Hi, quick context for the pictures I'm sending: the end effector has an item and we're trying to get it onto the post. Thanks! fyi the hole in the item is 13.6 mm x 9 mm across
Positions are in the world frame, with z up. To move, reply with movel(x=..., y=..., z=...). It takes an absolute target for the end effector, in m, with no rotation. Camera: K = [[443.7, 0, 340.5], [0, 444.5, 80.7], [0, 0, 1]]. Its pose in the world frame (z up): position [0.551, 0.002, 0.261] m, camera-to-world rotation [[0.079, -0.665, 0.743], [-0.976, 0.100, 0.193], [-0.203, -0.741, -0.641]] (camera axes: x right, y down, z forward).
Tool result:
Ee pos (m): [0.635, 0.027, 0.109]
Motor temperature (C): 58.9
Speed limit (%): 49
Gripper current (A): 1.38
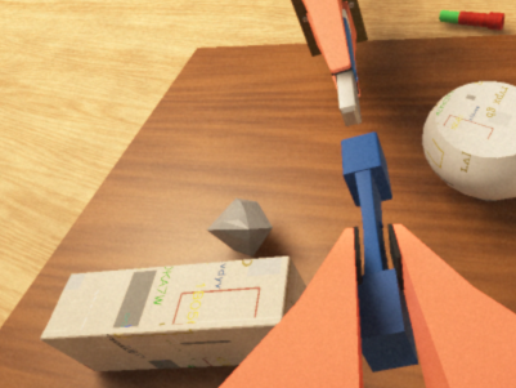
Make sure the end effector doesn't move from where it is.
movel(x=0.635, y=0.027, z=0.109)

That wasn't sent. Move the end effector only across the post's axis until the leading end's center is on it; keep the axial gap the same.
movel(x=0.634, y=0.031, z=0.107)

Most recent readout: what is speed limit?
49%
